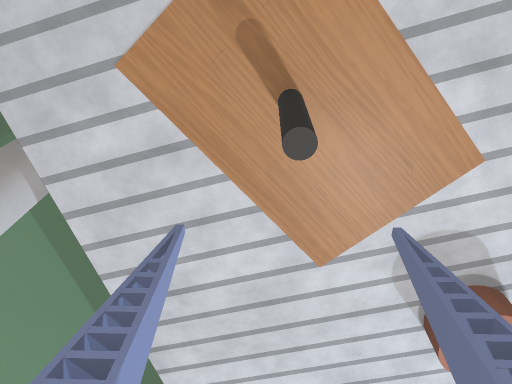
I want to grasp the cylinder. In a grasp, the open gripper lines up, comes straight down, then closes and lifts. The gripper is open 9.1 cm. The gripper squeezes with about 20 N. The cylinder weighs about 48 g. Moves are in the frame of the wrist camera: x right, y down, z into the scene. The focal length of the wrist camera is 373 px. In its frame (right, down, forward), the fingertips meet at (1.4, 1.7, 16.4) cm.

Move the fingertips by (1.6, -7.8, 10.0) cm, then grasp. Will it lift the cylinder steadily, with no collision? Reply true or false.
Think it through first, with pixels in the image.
Open fingertips: (234, 105) and (362, 106)
Their height above the table: 9.3 cm
Way in: clear.
Between the pads: nothing. They close 0.6 cm to the side of it.
Answer: false

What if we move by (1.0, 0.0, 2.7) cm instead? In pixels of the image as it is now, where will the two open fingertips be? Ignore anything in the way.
(214, 223) and (393, 225)

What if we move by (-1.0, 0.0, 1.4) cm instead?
(170, 225) and (360, 228)

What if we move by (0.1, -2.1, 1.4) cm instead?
(193, 182) and (384, 184)
